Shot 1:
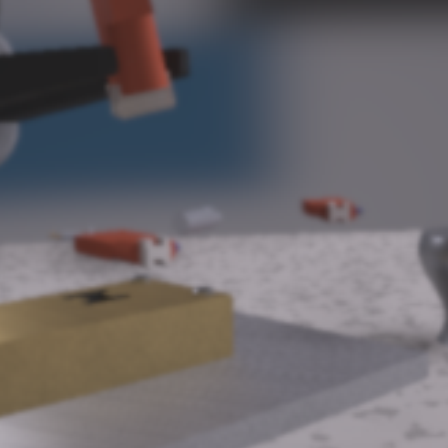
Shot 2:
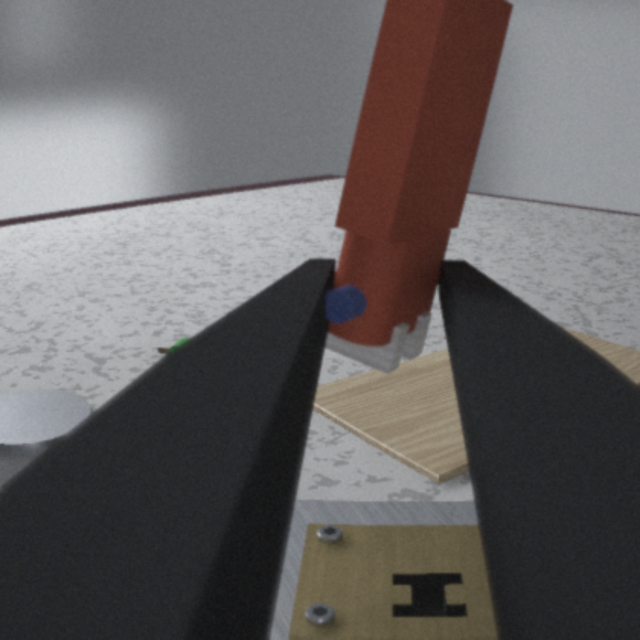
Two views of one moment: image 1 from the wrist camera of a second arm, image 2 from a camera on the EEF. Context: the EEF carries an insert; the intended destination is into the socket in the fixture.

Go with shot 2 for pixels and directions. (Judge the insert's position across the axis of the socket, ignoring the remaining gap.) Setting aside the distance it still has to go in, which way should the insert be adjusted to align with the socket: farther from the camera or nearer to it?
Nearer
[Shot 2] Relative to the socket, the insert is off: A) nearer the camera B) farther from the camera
B
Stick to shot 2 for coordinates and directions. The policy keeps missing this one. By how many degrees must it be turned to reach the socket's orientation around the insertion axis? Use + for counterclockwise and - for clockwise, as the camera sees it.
26°
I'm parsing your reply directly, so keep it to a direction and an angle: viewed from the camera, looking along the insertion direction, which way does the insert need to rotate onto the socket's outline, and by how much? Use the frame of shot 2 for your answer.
counterclockwise 26°
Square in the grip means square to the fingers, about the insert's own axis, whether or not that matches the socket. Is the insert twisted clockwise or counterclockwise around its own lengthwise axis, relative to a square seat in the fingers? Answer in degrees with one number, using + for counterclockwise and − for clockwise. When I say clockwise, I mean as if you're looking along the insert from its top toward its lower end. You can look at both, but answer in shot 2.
-26
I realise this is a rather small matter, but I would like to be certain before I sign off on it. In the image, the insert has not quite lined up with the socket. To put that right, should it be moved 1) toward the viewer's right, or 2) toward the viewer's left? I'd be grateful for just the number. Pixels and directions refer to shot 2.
1
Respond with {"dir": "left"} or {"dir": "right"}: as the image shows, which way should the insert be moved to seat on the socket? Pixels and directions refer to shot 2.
{"dir": "right"}
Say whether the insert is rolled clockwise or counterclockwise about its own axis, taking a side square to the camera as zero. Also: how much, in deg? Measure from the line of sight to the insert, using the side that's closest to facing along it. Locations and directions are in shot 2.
23 deg clockwise
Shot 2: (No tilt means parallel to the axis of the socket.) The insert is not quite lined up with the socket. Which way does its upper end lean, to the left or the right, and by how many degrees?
To the right, 12°
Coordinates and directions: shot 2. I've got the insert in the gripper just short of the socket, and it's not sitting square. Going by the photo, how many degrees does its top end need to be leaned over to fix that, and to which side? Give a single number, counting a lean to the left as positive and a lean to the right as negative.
12°
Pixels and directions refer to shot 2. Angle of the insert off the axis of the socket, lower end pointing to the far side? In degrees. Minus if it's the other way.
+1
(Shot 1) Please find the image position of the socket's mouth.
(95, 296)
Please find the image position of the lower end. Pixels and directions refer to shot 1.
(144, 111)
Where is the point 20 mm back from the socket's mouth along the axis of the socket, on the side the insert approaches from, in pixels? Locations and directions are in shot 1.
(91, 222)
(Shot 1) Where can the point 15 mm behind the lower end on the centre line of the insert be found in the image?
(131, 55)
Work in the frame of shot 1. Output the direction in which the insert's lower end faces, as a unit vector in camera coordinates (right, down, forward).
[0.22, 0.92, 0.32]
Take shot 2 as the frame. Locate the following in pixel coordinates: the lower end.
(371, 351)
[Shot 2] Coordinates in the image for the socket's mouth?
(428, 594)
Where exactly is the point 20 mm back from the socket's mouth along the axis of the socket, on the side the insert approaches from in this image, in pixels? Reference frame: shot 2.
(432, 513)
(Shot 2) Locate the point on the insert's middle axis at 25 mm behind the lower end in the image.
(403, 222)
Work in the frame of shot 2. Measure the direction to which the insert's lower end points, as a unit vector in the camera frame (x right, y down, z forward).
[-0.23, 0.95, 0.20]
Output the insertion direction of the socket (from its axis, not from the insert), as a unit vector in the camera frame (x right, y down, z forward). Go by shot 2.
[-0.01, 0.98, 0.19]
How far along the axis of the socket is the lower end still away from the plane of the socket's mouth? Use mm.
48.7 mm
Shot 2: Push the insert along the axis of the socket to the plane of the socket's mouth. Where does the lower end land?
(371, 564)
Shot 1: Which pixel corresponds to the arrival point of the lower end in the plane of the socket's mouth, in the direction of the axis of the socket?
(152, 295)
